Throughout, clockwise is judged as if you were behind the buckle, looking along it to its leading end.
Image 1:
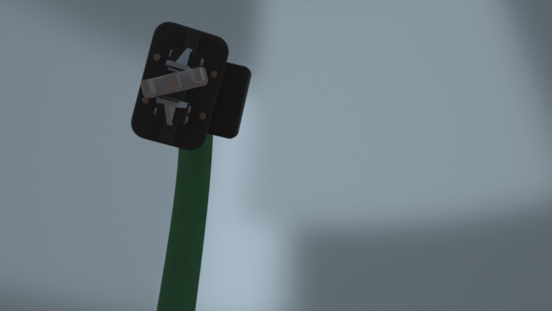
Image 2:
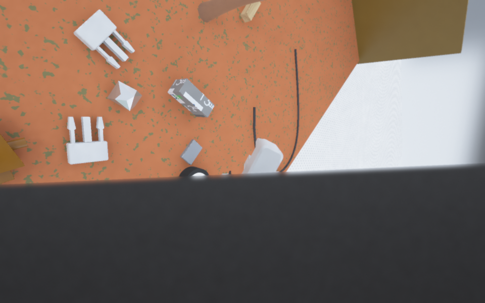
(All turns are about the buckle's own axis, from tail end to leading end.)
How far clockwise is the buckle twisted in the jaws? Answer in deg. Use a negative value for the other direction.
+30
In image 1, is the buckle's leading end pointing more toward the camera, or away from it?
toward
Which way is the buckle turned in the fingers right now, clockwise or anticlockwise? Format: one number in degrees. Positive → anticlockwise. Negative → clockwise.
-30
